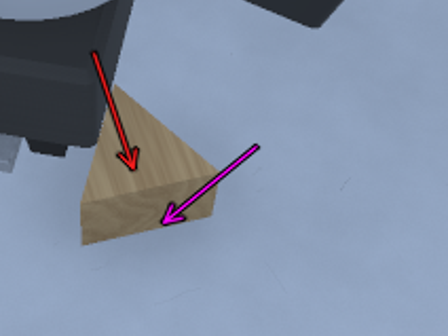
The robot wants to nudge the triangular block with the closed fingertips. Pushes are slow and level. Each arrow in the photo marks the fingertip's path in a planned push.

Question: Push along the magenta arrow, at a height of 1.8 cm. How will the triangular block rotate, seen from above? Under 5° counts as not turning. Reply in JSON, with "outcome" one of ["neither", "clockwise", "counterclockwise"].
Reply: {"outcome": "clockwise"}
